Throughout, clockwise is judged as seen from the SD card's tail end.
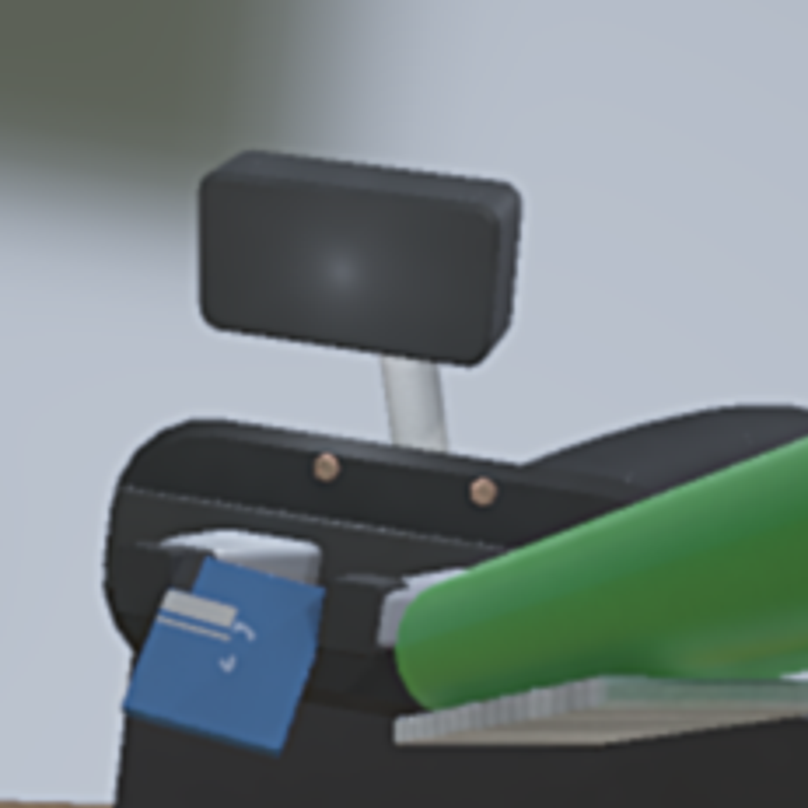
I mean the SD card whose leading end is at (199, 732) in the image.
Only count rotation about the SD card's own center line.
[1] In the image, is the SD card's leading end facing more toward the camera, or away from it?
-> toward

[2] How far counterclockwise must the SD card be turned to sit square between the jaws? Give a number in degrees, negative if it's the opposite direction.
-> -9
